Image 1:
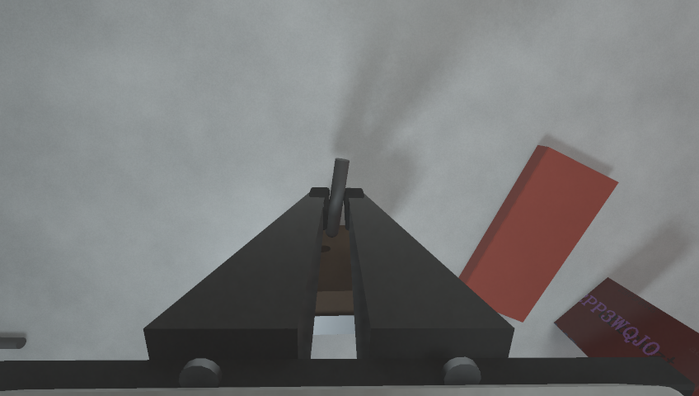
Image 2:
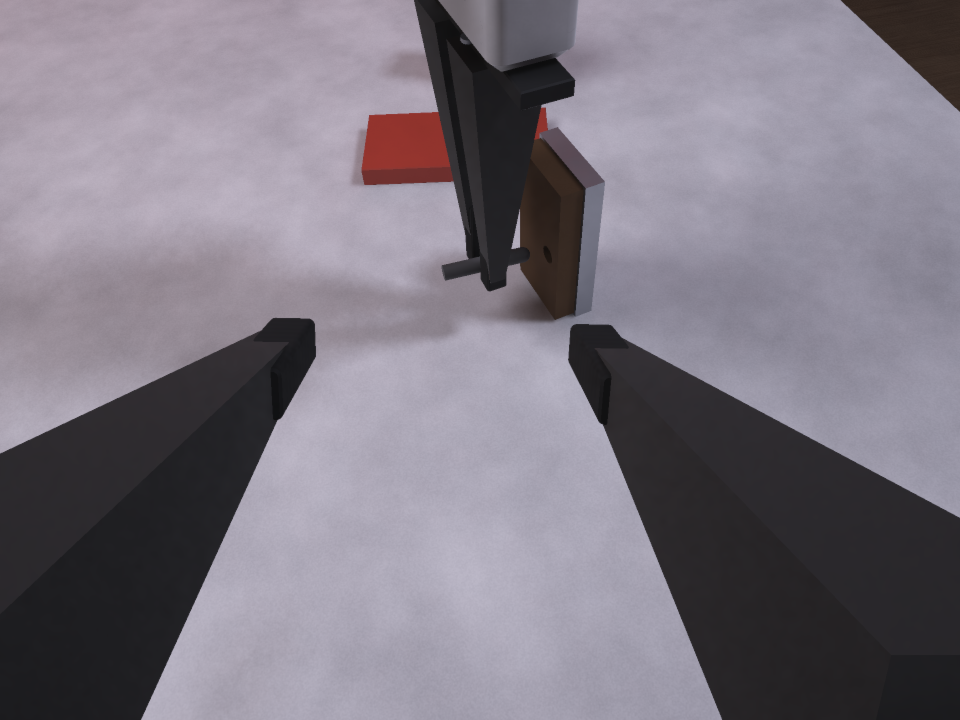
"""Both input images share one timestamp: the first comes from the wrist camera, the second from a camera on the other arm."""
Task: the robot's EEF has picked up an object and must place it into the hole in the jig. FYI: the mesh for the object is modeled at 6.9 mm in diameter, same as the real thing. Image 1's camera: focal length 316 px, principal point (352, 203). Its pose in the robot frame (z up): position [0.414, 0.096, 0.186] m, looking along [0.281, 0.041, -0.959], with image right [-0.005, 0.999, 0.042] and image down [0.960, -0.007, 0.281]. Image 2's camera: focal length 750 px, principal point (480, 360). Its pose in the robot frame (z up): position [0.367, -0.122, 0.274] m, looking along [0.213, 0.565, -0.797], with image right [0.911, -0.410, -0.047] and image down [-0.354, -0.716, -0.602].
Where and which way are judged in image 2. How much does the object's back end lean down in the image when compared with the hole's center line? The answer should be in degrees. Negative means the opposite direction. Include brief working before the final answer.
Leading end at (529, 253)
30 mm back along its center line: (464, 268)
If it were straight, that would be at (467, 275)
The difference has a component of 8.0 px up in the image
At about 2.31 px/mm, that's 8.0 / 2.31 = 3.5 mm
Its back end leans asin(3.5 / 30) = 7° that way, so its leading end points down in the image
Answer: -7
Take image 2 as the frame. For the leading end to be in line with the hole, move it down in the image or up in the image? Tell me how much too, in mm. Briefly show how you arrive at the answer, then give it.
Leading end at (529, 253), hole at (547, 254)
Gap along the axis ≈ 6.6 mm
Pushed straight in, it lands at (543, 248)
Its miss has a component of 7.7 px up in the image
Scale that way ≈ 2.27 px/mm
Offset = 7.7 / 2.27 = 3.4 mm
Answer: 3.4 mm down
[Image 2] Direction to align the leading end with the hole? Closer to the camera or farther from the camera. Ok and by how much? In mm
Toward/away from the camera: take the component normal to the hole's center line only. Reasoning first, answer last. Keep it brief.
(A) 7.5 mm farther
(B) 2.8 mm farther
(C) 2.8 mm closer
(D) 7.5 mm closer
Image 2: leading end at (529, 253), hole at (547, 254)
Image 1: leading end at (331, 236), hole at (322, 248)
Let g be the gap along the axis, d the offset away from image 2's camera, and s the offset downward in image 2
s ≈ -3.4 mm
In image 2 it looks 7.2 mm out along the axis: 0.94 g + 0.34 d = 7.2
In image 1 it looks 4.4 mm across the axis (right is positive): 0.71 d - 0.71 s = 4.4
Solving: g = 6.6 mm, d = 2.8 mm
Answer: C
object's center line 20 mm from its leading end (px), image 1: (336, 199)
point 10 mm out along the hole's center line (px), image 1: (322, 230)
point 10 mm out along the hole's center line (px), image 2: (527, 262)
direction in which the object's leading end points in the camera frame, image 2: [0.96, -0.24, 0.13]
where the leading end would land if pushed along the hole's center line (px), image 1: (331, 248)
